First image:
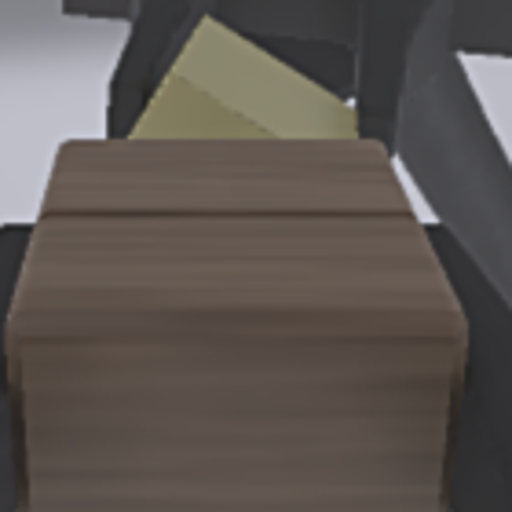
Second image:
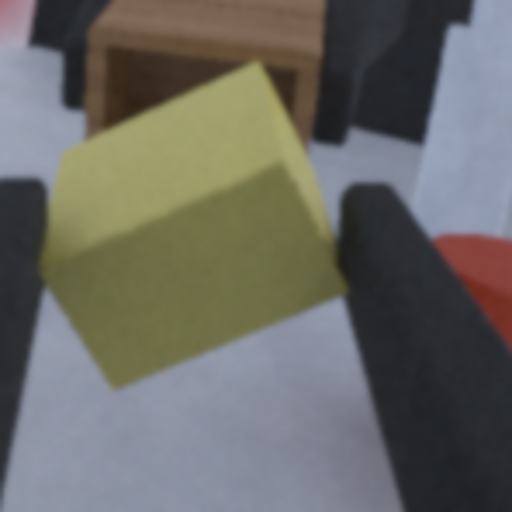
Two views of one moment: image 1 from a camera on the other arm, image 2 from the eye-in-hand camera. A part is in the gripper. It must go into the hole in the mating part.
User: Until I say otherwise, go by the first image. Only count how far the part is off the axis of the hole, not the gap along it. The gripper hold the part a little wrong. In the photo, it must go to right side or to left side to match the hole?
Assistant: Left side
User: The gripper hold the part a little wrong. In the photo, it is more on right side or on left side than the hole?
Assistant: Right side
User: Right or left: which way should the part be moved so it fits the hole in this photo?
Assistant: left
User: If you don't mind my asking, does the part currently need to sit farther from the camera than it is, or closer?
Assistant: closer
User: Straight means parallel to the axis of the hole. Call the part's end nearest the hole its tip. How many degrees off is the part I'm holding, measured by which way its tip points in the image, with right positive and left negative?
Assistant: -10°
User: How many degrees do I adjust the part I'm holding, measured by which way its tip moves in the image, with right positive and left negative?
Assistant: 10°
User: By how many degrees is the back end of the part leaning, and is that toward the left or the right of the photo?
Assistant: 10°, toward the right.
